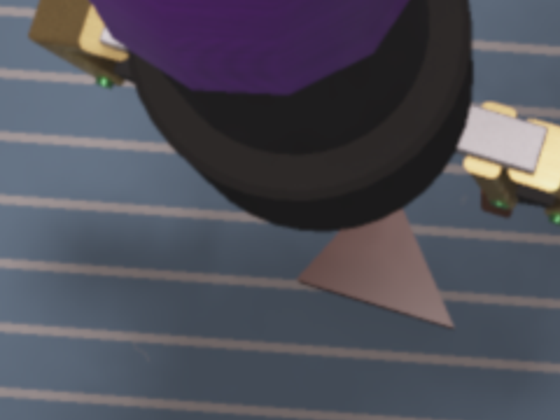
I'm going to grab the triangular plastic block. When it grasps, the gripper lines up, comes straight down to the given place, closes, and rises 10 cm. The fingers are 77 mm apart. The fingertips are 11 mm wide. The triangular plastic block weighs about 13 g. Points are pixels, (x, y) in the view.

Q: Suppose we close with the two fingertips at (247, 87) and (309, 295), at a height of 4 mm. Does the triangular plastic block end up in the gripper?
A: No
